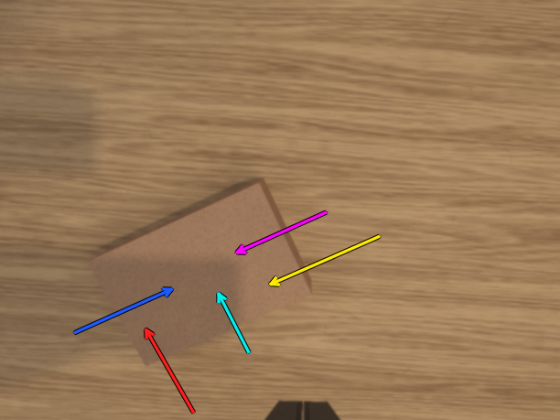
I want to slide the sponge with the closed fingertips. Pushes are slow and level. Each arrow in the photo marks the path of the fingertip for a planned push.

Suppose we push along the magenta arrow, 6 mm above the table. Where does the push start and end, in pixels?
From (325, 212) to (237, 252)

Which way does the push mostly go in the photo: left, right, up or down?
left

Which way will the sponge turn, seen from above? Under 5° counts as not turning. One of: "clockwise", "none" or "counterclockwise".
none
